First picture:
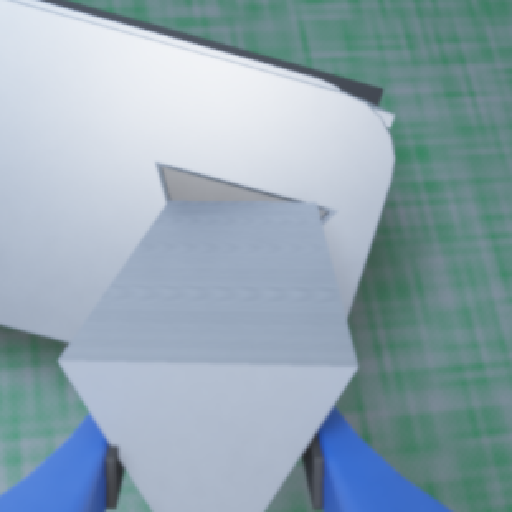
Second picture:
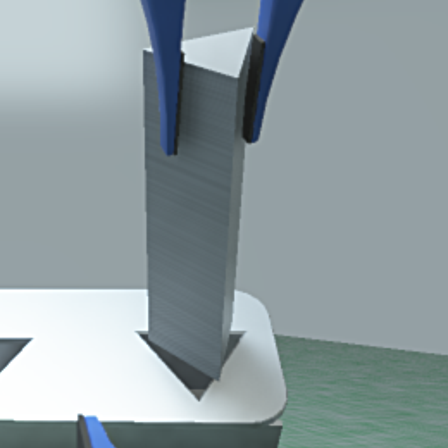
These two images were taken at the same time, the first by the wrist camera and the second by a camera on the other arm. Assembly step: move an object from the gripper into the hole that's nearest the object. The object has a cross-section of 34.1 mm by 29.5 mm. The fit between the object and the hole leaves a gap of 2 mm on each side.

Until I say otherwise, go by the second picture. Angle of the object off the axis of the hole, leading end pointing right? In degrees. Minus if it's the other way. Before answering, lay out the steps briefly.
Leading end at [199, 346]
50 mm back along its center line: [203, 239]
If it were straight, that would be at [212, 239]
The difference has a component of 8.7 px left
At about 3.02 px/mm, that's 8.7 / 3.02 = 2.9 mm
Its back end leans asin(2.9 / 50) = 3° that way, so its leading end points right
So: 3

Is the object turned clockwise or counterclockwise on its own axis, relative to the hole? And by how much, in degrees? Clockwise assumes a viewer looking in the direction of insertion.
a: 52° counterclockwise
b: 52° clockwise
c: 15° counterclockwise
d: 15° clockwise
c

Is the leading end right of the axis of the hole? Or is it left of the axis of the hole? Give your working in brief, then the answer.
Leading end at [199, 346], hole at [192, 353]
Gap along the axis ≈ 3.3 mm
Pushed straight in, it lands at [198, 353]
Its miss has a component of 5.9 px right
Scale that way ≈ 2.67 px/mm
Offset = 5.9 / 2.67 = 2.2 mm
So: right
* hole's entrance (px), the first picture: [232, 238]
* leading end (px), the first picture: [241, 243]
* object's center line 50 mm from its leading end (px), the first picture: [232, 298]
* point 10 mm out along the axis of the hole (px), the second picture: [195, 333]
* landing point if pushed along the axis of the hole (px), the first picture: [241, 240]

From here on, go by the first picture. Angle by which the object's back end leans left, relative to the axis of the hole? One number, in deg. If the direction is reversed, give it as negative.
3

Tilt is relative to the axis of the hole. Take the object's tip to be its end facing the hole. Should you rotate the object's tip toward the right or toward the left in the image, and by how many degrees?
Toward the left, 3°

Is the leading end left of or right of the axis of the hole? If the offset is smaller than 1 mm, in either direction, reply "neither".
right

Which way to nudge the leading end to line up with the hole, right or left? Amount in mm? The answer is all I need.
left, 2.2 mm
